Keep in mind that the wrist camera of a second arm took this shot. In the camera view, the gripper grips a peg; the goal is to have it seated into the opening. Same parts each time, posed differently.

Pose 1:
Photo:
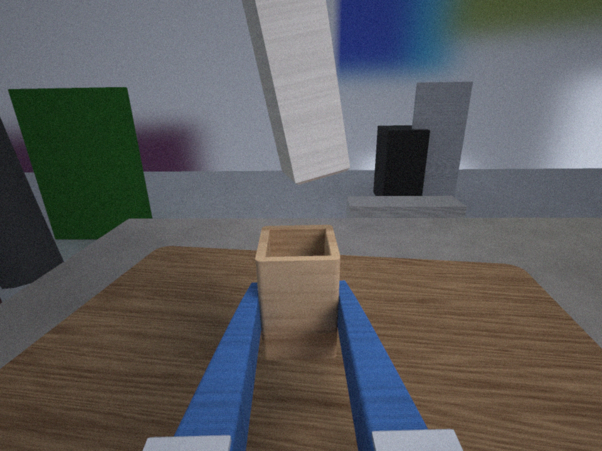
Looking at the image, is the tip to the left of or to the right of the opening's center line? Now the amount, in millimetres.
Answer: 6.6 mm right
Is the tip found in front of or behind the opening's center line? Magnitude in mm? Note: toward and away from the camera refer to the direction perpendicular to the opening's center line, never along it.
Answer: 14.4 mm behind
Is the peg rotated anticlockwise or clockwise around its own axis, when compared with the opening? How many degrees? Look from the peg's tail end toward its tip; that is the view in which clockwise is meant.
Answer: 15.4° anticlockwise
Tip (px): (314, 172)

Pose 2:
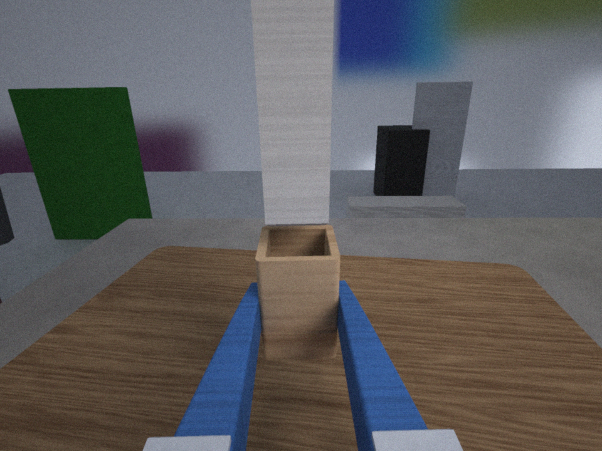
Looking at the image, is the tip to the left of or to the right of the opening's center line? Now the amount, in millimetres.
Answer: 0.0 mm
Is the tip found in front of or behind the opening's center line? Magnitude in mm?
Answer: 0.0 mm
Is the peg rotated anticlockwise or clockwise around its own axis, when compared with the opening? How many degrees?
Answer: 0.0°
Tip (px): (297, 215)

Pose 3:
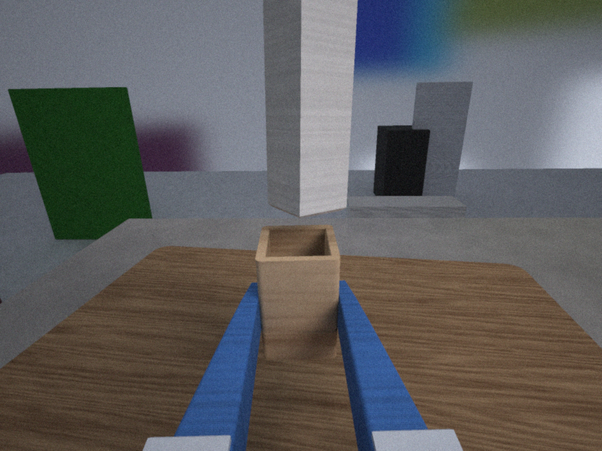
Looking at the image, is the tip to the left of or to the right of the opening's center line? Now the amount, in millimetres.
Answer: 3.4 mm right
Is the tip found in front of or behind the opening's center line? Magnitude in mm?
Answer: 5.2 mm behind
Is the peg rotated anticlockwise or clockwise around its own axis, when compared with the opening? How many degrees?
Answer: 34.5° anticlockwise
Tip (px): (306, 208)
